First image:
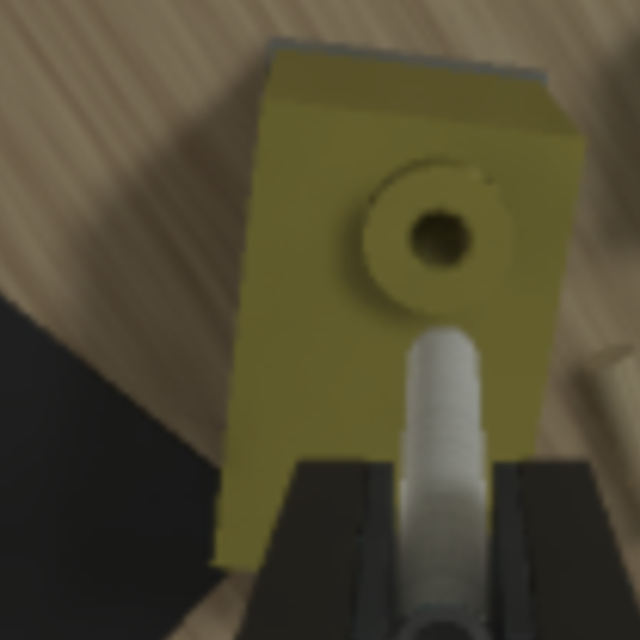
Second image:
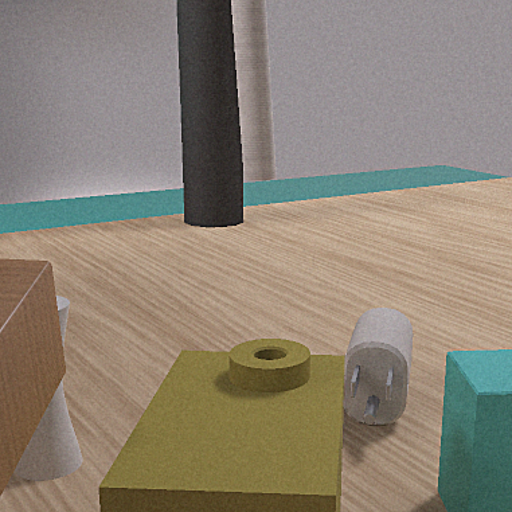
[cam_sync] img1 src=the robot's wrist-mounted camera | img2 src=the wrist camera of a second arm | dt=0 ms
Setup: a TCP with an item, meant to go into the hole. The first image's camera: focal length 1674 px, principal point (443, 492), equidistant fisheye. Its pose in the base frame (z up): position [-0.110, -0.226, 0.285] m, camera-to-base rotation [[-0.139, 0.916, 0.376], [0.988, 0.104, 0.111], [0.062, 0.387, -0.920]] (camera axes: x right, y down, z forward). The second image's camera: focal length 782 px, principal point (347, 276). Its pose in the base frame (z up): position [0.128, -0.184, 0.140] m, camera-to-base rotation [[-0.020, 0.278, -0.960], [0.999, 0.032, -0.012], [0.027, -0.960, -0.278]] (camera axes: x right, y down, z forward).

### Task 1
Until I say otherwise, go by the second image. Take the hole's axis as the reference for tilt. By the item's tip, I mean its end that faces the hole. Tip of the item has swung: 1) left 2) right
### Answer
2
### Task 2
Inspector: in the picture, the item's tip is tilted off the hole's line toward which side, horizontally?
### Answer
Right
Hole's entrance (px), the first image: (439, 241)
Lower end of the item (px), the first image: (443, 360)
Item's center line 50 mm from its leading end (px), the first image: (443, 553)
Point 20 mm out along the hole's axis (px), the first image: (449, 280)
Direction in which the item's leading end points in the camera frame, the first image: [0.00, -0.39, 0.92]
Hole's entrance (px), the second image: (270, 352)
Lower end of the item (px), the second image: (260, 178)
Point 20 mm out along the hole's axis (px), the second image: (269, 277)
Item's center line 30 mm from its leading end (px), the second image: (251, 44)
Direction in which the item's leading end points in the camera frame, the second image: [0.03, 0.96, 0.29]
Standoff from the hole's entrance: 45 mm
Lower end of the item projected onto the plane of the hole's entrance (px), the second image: (261, 356)
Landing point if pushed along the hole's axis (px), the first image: (422, 256)
